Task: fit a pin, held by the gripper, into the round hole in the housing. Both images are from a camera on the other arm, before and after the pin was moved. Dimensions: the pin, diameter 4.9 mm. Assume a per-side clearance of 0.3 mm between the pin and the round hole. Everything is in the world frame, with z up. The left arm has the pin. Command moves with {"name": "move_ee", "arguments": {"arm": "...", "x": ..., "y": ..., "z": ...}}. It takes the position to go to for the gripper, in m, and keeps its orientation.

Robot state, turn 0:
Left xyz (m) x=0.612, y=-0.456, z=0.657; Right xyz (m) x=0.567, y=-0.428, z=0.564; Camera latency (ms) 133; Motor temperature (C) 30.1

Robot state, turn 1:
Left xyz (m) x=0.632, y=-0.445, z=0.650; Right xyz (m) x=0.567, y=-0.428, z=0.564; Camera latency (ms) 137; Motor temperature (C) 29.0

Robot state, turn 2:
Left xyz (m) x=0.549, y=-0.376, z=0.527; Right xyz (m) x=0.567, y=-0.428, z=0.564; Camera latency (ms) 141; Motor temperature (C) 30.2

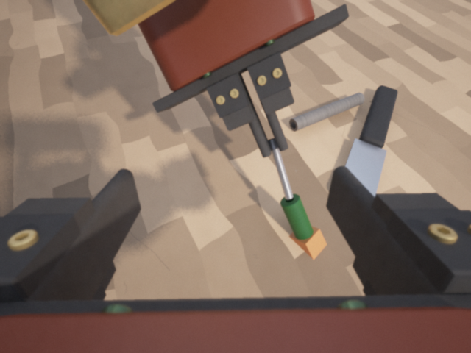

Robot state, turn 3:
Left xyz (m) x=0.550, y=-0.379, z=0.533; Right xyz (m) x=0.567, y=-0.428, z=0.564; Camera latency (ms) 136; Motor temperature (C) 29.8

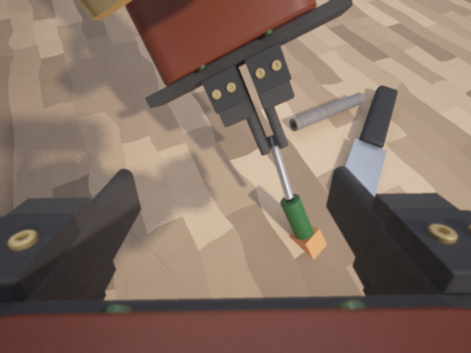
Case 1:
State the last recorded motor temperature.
29.8 C
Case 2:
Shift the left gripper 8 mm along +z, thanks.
{"name": "move_ee", "arguments": {"arm": "left", "x": 0.550, "y": -0.379, "z": 0.541}}
